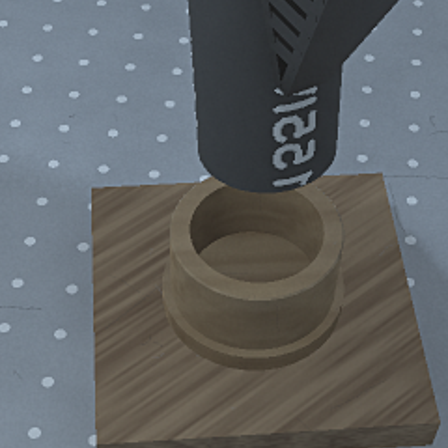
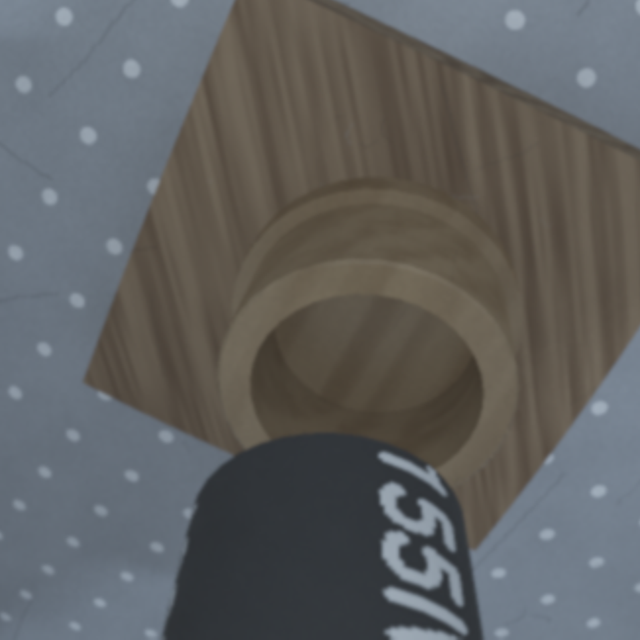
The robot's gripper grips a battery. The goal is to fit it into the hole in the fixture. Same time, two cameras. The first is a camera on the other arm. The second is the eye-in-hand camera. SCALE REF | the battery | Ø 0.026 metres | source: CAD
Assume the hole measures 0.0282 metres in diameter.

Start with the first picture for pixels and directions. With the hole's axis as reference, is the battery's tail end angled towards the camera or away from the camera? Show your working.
If it were straight, the battery would be seen about 46° from end-on
It's seen about 50° from end-on
Its tail end leans 50 - 46 = 4° away from the camera, so its leading end points towards the camera
Answer: away
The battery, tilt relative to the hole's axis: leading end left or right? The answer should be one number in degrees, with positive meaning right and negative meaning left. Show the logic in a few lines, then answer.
Leading end at [267, 147]
20 mm back along its center line: [267, 56]
If it were straight, that would be at [273, 61]
The difference has a component of 6.7 px left
At about 5.82 px/mm, that's 6.7 / 5.82 = 1.2 mm
Its tail end leans asin(1.2 / 20) = 3° that way, so its leading end points right
Answer: 3
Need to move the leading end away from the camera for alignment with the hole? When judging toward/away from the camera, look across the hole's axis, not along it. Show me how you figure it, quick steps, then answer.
The first picture: leading end at [267, 147], hole at [257, 229]
The second picture: leading end at [327, 536], hole at [365, 396]
Let g be the gap along the axis, d the offset away from the first picture's camera, and s the offset to the right in the first picture
s ≈ 0.8 mm
In the first picture it looks 15.4 mm out along the axis: 0.66 g + 0.75 d = 15.4
In the second picture it looks -1.6 mm across the axis (right is positive): 0.88 d - 0.47 s = -1.6
Solving: g = 24.9 mm, d = -1.4 mm
Answer: yes
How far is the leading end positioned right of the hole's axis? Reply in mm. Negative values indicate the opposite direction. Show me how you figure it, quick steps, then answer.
Leading end at [267, 147], hole at [257, 229]
Gap along the axis ≈ 24.9 mm
Pushed straight in, it lands at [260, 235]
Its miss has a component of 3.9 px right
Scale that way ≈ 4.81 px/mm
Offset = 3.9 / 4.81 = 0.8 mm
Answer: 0.8
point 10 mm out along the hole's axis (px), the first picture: [259, 196]
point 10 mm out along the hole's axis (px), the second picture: [358, 446]
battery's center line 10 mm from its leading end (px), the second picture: [324, 612]
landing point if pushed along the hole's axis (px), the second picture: [352, 395]
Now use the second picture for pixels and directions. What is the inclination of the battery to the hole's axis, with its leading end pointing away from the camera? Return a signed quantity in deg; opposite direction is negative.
1
